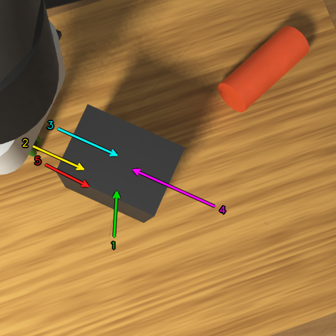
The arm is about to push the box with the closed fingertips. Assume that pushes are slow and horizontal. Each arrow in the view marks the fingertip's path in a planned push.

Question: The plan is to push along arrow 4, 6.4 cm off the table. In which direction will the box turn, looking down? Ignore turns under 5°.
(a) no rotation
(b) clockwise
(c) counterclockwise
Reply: a
